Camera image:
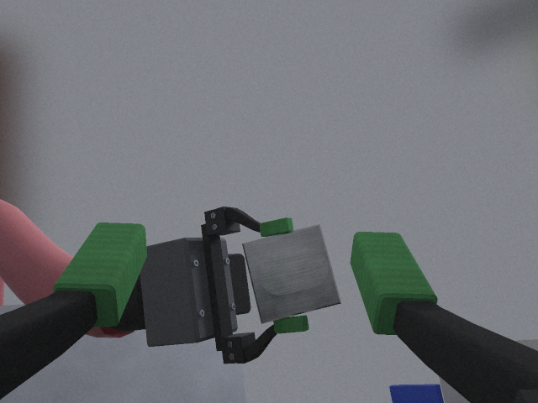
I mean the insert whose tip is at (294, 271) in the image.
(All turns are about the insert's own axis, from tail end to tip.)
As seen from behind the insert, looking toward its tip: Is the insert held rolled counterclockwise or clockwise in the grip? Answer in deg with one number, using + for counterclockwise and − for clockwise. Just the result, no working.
-6
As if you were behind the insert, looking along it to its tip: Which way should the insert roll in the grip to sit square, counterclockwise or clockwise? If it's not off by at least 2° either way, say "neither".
counterclockwise
